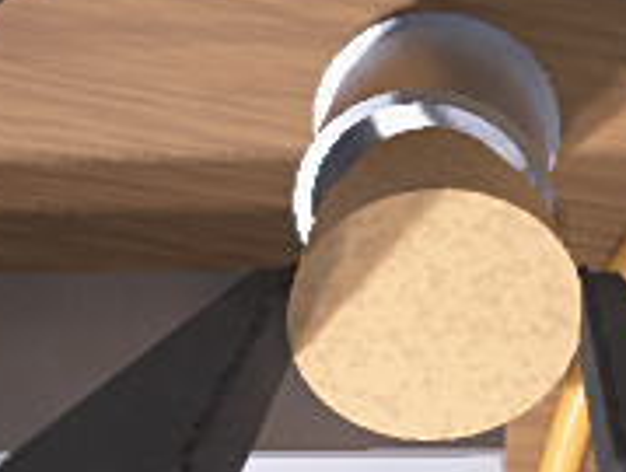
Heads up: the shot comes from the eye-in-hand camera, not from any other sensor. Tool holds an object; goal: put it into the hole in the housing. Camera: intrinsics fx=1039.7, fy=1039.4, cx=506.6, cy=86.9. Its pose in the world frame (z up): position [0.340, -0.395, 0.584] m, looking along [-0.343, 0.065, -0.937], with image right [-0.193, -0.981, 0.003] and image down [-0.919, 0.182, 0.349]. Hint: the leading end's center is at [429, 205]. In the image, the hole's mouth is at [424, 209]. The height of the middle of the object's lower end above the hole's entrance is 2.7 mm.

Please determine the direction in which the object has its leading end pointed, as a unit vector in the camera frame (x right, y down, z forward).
[-0.10, -0.37, 0.92]
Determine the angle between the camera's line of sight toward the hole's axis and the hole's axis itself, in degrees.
27.5
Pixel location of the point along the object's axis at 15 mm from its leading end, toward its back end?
[434, 274]
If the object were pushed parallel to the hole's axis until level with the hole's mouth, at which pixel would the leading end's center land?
[431, 195]
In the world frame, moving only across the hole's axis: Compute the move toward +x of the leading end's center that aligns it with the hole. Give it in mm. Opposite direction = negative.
-1.7
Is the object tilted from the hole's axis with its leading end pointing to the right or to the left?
left
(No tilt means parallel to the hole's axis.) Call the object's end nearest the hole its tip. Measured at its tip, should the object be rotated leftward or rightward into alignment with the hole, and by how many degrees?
Rightward, 5.8°
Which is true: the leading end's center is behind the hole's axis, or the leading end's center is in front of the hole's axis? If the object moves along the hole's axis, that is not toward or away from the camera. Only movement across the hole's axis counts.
in front
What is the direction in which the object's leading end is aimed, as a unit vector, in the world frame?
[0.04, 0.09, -0.99]
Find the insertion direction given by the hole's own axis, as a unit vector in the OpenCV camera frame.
[0.00, -0.35, 0.94]
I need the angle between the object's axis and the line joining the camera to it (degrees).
28.4
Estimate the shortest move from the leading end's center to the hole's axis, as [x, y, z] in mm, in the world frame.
[-1.7, 1.2, 0.0]
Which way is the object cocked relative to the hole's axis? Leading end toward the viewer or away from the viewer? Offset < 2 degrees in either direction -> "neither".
neither
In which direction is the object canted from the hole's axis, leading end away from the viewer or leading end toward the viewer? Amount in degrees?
0.6 degrees toward
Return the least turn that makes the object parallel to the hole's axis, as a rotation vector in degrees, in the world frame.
[-5, 3, 0]
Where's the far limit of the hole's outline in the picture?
[410, 306]
